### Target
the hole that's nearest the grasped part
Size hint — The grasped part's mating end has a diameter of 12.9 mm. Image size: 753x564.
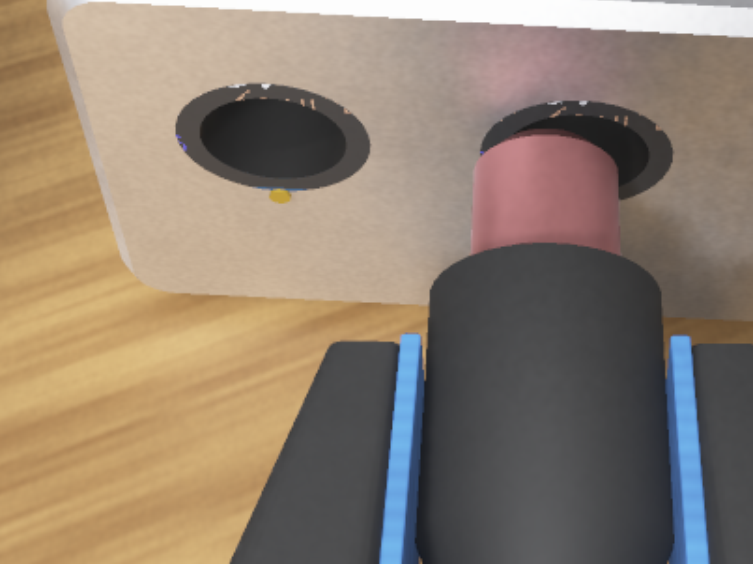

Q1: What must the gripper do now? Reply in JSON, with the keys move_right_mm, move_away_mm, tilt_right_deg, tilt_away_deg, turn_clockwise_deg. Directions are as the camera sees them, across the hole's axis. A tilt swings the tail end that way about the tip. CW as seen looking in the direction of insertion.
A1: {"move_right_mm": 2.8, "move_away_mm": 0.2, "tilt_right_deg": -1, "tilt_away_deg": 0, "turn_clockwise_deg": 0}
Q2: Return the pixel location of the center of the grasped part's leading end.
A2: [545, 155]
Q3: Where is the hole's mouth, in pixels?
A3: [576, 155]
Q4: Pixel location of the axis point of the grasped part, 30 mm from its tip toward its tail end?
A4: [544, 493]
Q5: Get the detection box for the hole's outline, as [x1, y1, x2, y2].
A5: [504, 114, 649, 193]
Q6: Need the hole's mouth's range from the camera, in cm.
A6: 13.6 cm
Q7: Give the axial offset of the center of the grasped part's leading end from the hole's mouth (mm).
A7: 0.2 mm
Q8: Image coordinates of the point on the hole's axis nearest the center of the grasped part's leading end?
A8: [576, 157]
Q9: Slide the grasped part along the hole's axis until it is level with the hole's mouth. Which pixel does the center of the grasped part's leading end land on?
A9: [545, 153]
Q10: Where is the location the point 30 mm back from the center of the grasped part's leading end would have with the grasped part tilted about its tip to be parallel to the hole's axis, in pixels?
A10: [537, 492]
